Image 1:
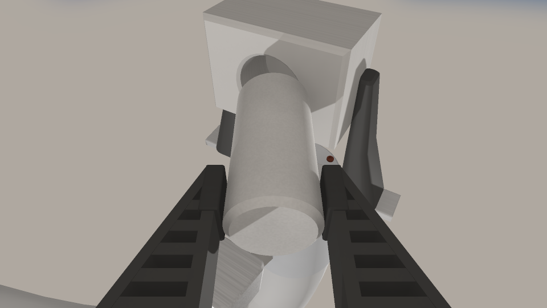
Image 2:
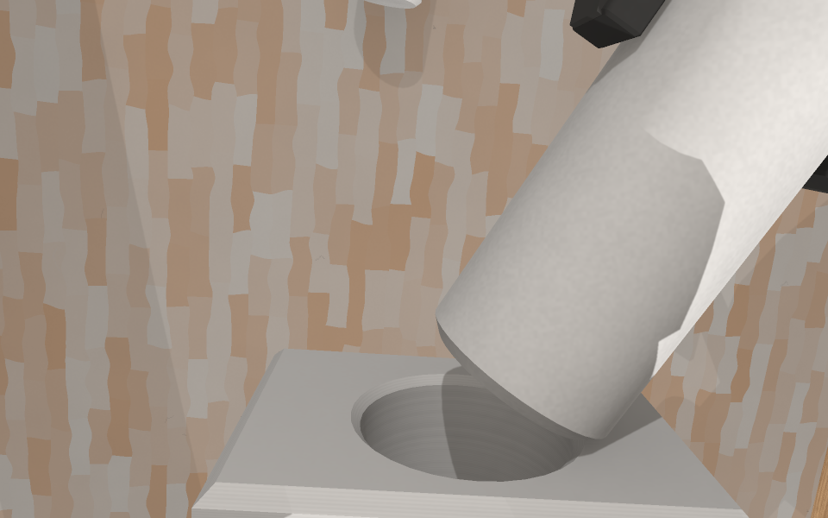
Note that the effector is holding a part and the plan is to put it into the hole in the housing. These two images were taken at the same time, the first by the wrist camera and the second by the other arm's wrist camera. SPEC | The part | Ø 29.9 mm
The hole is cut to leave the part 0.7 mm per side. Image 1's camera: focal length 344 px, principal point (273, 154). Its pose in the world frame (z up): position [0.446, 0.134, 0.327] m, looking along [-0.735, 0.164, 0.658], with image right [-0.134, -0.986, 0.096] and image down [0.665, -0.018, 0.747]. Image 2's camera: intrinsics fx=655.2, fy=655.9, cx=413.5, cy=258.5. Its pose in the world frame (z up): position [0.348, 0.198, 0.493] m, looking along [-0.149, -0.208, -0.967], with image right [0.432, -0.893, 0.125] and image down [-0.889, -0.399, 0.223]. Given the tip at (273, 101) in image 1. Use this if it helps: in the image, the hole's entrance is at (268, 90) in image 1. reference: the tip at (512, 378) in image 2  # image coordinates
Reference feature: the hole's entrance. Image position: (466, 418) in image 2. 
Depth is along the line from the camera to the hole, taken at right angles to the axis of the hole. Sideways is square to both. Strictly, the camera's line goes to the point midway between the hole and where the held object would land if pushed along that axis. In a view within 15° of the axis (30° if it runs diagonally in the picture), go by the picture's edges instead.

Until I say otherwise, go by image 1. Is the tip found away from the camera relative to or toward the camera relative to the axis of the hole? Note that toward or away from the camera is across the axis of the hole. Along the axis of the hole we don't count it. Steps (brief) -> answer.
Image 1: tip at (273, 101), hole at (268, 90)
Image 2: tip at (512, 378), hole at (466, 418)
Let g be the gap along the axis, d the offset away from image 1's camera, and s the offset to the right in image 1
s ≈ 4.8 mm
In image 1 it looks 1.6 mm out along the axis: 0.7 g + 0.72 d - 0.02 s = 1.6
In image 2 it looks 6.5 mm out along the axis: 0.9 g - 0.38 d - 0.2 s = 6.5
Solving: g = 6.6 mm, d = -4.0 mm
=> Toward
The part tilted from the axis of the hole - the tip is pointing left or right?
Left
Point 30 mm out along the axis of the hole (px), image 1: (229, 128)
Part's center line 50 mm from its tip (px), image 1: (273, 195)
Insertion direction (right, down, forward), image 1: [0.49, -0.61, 0.63]
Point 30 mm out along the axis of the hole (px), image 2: (484, 217)
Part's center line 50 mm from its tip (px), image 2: (729, 82)
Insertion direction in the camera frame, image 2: [-0.07, 0.98, 0.21]
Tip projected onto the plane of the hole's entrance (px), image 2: (508, 419)
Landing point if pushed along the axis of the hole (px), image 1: (280, 93)
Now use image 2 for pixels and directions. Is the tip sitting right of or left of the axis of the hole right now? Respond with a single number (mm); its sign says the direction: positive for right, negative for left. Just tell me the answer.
6.1
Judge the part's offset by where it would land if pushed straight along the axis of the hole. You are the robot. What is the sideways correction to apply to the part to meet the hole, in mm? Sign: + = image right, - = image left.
-6.1 mm
